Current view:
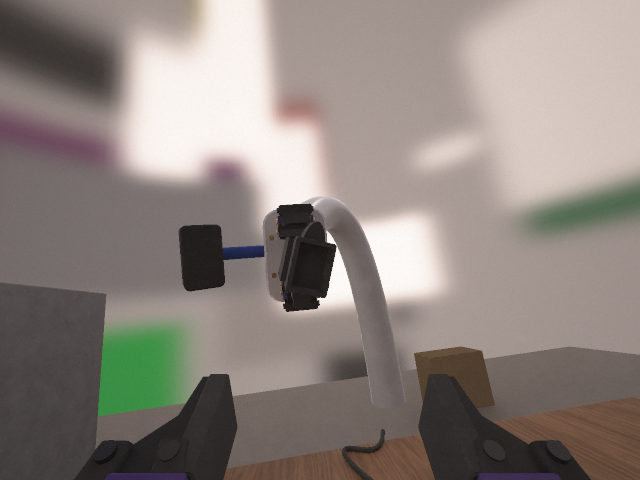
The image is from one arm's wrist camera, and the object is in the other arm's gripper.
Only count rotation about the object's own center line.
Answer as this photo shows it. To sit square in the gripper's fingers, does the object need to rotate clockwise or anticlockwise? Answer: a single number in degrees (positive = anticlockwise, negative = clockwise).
16
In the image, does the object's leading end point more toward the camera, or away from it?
Toward
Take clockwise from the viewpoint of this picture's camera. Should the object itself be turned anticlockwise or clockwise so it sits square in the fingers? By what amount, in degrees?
16 degrees anticlockwise
